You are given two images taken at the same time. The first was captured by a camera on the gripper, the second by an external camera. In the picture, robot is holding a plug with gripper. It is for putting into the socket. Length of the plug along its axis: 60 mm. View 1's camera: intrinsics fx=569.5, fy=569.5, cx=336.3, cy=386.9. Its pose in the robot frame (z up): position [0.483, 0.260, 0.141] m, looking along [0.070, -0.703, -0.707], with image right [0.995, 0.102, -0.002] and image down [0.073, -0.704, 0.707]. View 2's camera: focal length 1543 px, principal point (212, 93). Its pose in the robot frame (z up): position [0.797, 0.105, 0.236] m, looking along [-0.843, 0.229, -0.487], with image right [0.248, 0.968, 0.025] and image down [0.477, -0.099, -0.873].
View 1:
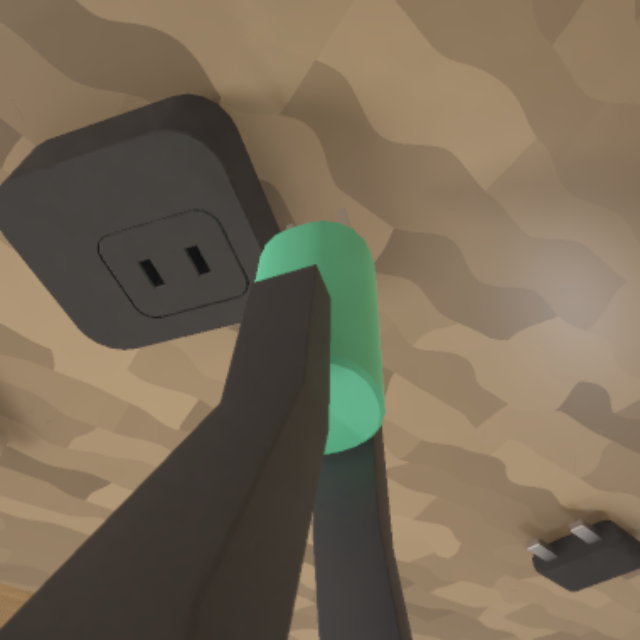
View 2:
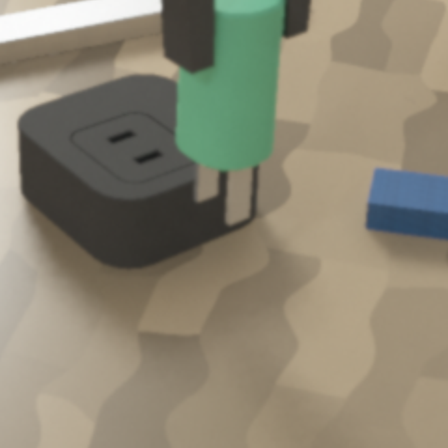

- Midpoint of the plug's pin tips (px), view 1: (320, 227)
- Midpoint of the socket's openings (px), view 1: (175, 268)
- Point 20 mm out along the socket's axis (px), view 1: (156, 318)
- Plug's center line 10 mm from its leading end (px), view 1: (318, 249)
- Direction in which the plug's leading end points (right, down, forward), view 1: [0.01, -0.69, 0.72]
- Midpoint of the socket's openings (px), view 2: (135, 146)
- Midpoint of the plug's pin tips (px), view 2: (221, 209)
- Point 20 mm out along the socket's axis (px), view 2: (135, 81)
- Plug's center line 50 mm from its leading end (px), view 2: (231, 30)
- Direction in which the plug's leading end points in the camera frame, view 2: [-0.05, 0.88, 0.47]
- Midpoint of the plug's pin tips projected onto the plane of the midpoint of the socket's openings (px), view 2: (221, 210)
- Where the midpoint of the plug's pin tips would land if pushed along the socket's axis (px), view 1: (320, 227)
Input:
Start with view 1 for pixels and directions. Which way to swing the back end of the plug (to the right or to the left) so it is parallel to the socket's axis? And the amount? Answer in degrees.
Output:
Right, 0.8°
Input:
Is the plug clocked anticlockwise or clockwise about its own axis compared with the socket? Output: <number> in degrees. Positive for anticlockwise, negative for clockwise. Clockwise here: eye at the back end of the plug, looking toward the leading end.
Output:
1.8
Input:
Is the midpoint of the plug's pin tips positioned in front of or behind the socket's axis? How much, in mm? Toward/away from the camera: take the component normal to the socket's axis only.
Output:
In front, 21.1 mm
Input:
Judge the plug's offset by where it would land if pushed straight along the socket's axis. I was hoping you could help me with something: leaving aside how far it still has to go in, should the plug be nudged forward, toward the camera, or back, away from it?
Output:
back
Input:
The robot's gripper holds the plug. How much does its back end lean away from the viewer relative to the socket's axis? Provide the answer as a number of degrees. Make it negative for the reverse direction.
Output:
-1.2
